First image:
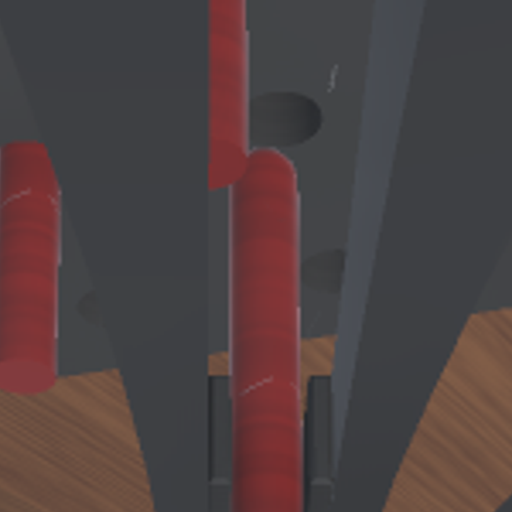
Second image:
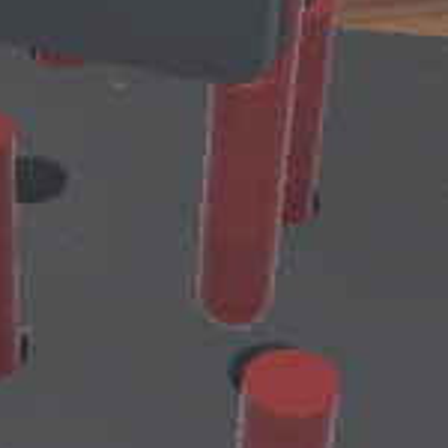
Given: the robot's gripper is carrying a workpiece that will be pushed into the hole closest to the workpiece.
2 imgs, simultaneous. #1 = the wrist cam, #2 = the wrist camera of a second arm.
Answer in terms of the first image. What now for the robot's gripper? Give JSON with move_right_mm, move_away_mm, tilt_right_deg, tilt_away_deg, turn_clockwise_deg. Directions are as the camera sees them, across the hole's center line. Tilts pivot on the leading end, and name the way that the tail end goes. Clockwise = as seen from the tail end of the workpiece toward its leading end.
{"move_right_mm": 2.0, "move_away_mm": 4.4, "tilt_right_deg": 0, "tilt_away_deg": 0, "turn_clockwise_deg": 0}
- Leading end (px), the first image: [262, 155]
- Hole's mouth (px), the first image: [280, 120]
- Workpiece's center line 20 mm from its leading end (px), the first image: [264, 320]
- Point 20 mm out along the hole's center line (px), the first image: [282, 278]
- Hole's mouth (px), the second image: [273, 373]
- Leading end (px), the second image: [232, 318]
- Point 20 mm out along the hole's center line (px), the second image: [291, 219]
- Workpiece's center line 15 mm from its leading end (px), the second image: [242, 196]
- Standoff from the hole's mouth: 7.8 mm
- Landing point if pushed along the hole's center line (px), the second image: [227, 375]
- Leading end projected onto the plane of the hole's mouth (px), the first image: [262, 93]
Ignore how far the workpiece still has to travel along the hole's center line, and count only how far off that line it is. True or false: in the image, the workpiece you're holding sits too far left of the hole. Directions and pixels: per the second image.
True
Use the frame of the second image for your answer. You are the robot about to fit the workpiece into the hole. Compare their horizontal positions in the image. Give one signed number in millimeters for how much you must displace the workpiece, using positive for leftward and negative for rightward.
-4.7 mm
